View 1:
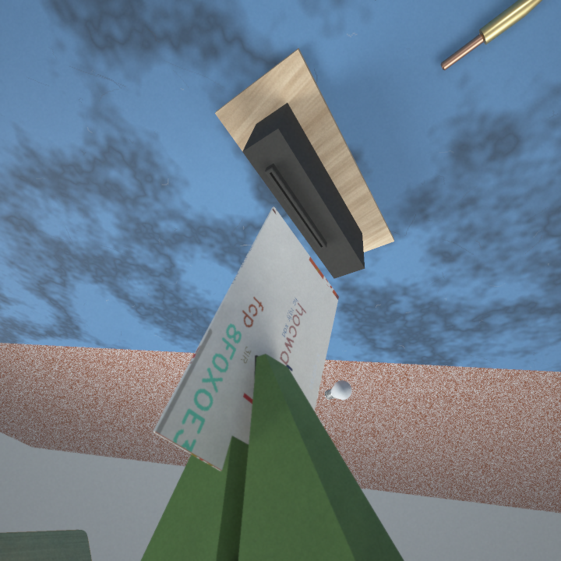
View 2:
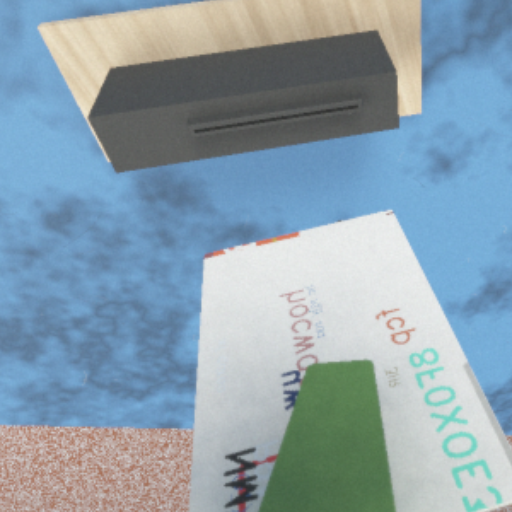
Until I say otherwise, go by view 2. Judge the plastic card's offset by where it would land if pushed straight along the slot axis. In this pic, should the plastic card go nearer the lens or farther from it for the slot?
Nearer
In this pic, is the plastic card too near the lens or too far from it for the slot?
Too far
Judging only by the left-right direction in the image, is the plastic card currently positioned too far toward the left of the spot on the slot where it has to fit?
No
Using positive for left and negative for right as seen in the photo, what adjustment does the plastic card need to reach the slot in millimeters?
+4.0 mm
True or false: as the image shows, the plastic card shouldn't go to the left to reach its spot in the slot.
False
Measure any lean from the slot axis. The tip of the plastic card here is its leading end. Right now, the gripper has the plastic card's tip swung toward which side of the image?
Left
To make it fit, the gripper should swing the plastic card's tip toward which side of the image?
Right
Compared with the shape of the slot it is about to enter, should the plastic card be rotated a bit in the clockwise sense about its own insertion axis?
Yes
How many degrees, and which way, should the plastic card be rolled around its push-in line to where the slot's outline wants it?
2° clockwise.
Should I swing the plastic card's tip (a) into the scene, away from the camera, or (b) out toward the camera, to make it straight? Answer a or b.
b
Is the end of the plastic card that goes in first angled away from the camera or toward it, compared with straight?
away
